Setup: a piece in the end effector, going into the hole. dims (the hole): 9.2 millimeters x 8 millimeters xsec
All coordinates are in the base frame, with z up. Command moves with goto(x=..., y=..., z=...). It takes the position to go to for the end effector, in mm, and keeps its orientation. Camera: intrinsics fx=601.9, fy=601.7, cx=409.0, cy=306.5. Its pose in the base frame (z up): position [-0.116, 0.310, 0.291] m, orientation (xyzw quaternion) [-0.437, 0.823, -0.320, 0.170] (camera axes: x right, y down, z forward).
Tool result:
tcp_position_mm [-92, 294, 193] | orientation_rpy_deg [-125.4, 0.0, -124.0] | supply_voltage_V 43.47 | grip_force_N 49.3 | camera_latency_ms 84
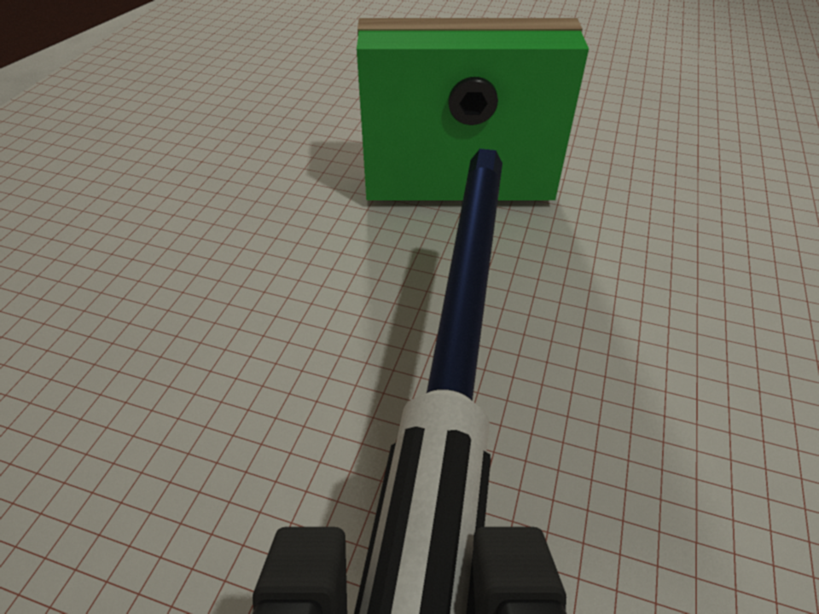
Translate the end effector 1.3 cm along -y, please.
goto(x=-92, y=281, z=193)
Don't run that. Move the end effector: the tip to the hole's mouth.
goto(x=-63, y=276, z=191)
